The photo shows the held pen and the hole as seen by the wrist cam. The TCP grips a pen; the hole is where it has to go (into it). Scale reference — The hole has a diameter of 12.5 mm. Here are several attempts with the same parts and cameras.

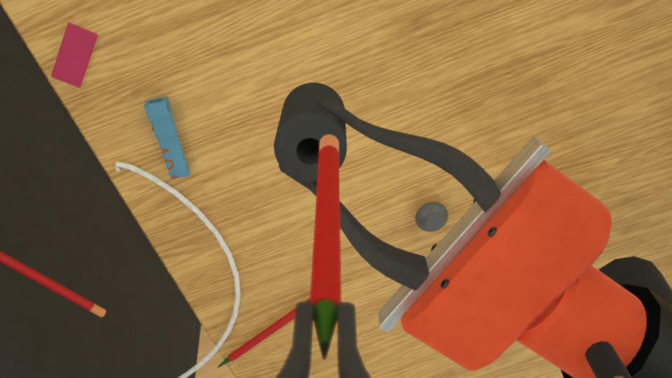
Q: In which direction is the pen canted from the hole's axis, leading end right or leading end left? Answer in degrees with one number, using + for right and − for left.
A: 0
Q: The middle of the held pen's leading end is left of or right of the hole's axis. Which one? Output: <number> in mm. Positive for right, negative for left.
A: 7.9
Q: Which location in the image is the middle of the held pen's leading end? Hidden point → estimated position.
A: [329, 142]
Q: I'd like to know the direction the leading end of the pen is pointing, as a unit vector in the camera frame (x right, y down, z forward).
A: [0.00, -0.40, 0.92]
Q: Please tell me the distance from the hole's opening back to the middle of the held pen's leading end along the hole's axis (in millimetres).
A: 15.4 mm

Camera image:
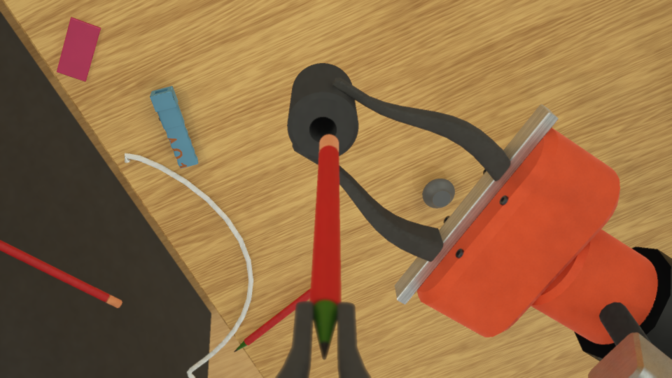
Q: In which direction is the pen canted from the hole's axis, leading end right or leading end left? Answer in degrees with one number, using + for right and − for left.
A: 1
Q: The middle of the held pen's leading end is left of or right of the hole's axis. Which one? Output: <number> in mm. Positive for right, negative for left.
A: 2.5
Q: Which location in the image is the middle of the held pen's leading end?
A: [329, 142]
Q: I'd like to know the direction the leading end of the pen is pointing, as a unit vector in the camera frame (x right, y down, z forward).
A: [0.00, -0.40, 0.92]
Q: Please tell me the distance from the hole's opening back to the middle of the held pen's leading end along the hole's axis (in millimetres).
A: 25.2 mm

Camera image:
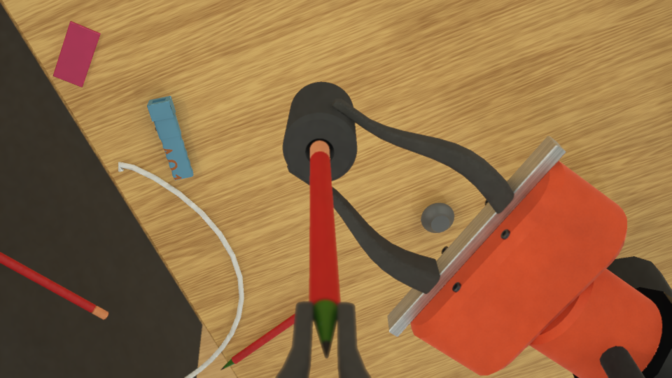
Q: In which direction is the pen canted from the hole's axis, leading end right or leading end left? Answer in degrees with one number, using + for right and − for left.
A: -2
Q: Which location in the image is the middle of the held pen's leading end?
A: [319, 149]
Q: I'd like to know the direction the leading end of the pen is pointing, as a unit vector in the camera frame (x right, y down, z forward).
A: [-0.03, -0.38, 0.93]
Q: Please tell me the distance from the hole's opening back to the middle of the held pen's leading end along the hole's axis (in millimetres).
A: 9.0 mm
